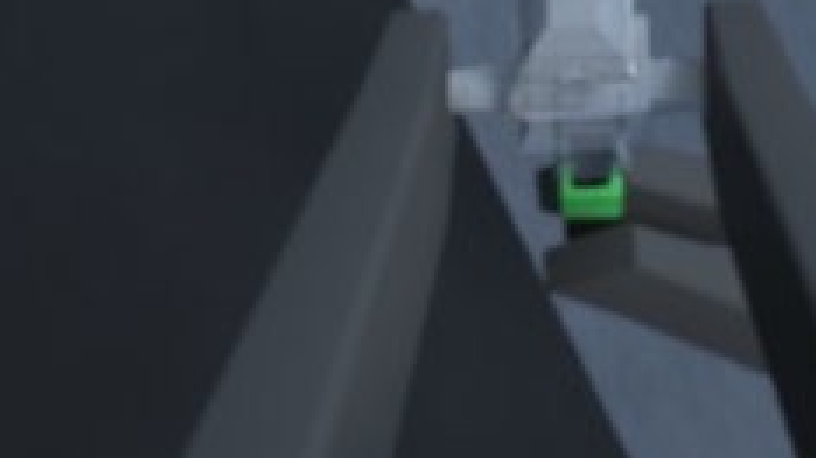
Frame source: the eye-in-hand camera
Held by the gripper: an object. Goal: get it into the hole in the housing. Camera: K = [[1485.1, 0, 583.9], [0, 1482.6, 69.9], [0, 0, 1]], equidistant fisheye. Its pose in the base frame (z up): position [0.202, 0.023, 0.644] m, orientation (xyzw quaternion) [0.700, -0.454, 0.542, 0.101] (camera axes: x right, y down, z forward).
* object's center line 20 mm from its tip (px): (585, 105)
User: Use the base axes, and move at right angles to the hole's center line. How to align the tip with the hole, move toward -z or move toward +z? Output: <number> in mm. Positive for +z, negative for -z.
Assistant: 0.4
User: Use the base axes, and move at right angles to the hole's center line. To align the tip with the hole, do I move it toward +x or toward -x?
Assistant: +x
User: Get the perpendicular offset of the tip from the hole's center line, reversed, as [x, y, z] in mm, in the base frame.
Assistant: [6.8, 1.8, 0.4]
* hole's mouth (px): (591, 179)
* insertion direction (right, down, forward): [0.01, 0.46, 0.89]
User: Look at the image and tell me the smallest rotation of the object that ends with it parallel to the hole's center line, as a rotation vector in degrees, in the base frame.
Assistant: [3, 1, 0]
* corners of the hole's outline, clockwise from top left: (571, 172), (610, 171), (610, 186), (572, 187)
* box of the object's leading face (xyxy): [574, 164, 614, 180]
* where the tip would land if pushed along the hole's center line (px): (595, 224)
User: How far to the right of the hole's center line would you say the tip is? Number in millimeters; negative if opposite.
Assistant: 0.5
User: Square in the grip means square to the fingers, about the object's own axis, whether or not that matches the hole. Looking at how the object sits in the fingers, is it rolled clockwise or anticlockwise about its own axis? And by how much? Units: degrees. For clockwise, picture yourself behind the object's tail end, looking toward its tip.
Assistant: 1.7 degrees clockwise
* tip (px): (594, 172)
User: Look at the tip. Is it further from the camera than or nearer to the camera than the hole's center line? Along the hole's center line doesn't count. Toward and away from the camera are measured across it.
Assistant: nearer
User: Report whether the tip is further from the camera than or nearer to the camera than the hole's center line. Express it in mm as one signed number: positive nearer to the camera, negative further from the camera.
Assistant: 7.0
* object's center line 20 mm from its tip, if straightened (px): (593, 105)
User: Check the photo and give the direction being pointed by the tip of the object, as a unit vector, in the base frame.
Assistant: [0.25, -0.85, -0.46]
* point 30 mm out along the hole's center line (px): (589, 86)
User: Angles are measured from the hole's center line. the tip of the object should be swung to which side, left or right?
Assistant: left
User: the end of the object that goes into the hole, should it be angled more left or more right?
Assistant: left
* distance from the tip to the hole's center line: 7.0 mm
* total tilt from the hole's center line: 2.8 degrees
